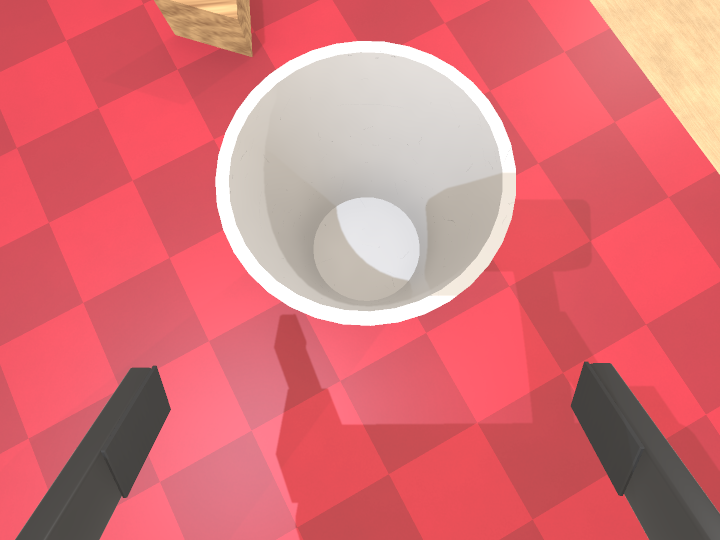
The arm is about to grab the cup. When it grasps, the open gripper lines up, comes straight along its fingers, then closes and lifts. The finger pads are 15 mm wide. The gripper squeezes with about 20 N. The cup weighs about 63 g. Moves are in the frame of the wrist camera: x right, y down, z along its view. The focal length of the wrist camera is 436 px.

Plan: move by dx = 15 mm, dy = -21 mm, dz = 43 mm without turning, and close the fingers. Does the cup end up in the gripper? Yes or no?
No

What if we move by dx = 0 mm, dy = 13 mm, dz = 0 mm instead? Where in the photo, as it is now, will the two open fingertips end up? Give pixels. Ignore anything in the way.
(164, 437) and (576, 434)

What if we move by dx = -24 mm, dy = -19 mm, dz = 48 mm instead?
(157, 301) and (446, 298)

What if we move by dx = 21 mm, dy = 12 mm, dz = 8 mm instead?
(253, 425) and (639, 422)

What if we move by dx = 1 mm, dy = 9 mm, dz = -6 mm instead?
(158, 431) and (594, 428)

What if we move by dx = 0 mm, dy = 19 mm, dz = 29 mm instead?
(204, 422) and (531, 419)

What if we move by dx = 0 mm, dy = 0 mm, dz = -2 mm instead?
(160, 390) and (581, 386)

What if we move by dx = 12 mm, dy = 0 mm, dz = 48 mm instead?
(256, 352) and (545, 349)

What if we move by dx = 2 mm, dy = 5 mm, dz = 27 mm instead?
(207, 380) and (540, 377)
